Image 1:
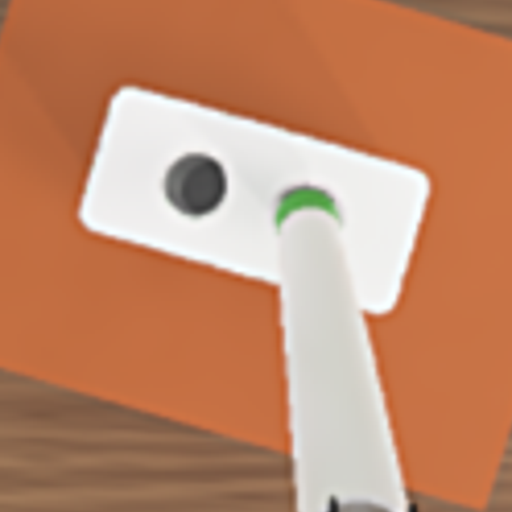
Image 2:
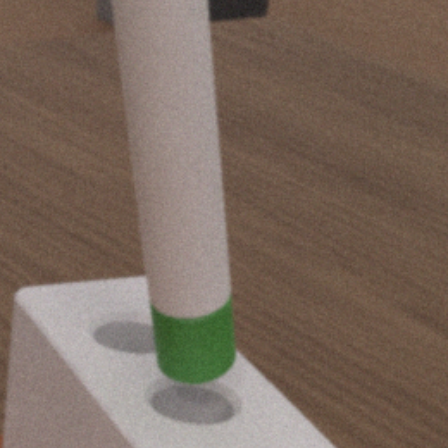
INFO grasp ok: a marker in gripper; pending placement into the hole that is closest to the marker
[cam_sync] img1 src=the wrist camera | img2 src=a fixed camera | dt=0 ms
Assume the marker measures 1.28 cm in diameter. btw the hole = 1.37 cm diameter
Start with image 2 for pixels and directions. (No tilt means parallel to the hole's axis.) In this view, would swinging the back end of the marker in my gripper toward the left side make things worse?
Yes
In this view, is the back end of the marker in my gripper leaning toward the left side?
Yes
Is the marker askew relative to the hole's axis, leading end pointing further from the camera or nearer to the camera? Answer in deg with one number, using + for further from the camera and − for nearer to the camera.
15
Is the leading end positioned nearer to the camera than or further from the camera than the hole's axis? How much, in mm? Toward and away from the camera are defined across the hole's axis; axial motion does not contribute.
Nearer, 0.2 mm
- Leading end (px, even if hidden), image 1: (306, 218)
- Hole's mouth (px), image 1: (306, 216)
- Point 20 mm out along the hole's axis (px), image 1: (307, 215)
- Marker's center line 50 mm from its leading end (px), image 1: (320, 305)
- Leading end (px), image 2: (196, 361)
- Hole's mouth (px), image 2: (193, 399)
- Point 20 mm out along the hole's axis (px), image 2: (208, 289)
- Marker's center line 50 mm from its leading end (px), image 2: (169, 95)
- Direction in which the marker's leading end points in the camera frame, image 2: [0.10, 0.79, 0.60]
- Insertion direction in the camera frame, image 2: [-0.11, 0.91, 0.40]
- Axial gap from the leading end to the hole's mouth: 7.1 mm
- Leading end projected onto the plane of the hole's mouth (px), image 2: (191, 399)
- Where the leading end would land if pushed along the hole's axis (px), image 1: (306, 218)
